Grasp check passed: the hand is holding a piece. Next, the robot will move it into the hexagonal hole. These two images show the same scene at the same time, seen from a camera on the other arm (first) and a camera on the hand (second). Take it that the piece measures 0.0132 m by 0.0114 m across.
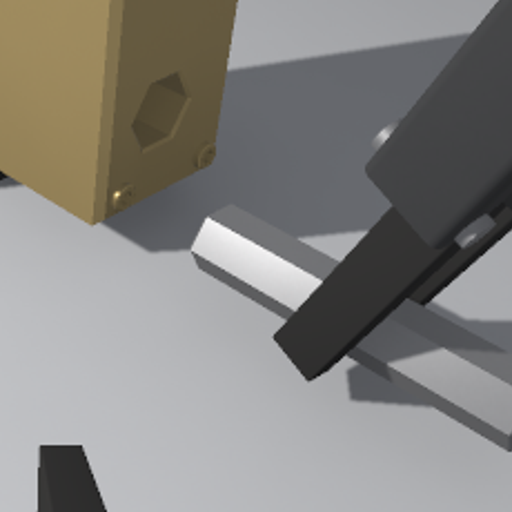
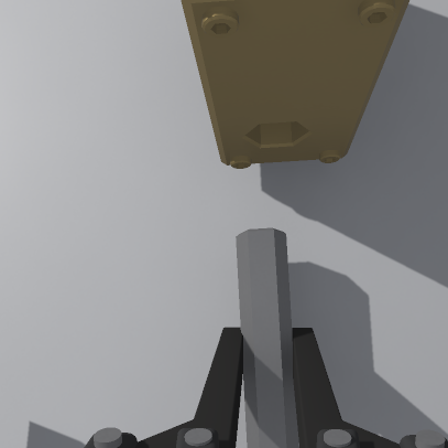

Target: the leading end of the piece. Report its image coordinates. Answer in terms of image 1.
(211, 234)

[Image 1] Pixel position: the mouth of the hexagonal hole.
(161, 112)

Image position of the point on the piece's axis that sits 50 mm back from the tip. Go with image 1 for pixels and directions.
(451, 370)

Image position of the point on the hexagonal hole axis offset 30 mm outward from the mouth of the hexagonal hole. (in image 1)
(290, 176)

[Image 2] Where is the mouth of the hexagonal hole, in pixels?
(277, 135)

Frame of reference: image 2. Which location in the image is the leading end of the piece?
(260, 232)

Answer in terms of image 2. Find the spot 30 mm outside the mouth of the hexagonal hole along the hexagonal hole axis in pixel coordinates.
(284, 262)

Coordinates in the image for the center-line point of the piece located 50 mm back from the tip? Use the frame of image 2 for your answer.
(271, 426)

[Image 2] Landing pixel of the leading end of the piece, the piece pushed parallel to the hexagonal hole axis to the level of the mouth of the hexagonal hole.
(256, 159)

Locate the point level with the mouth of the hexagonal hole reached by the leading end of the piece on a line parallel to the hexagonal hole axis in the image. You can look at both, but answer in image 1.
(135, 191)

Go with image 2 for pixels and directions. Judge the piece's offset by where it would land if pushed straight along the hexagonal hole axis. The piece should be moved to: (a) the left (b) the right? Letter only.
b

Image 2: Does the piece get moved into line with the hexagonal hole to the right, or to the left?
right

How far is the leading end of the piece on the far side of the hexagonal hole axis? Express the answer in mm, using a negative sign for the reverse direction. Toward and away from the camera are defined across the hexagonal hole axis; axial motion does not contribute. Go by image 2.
15.1
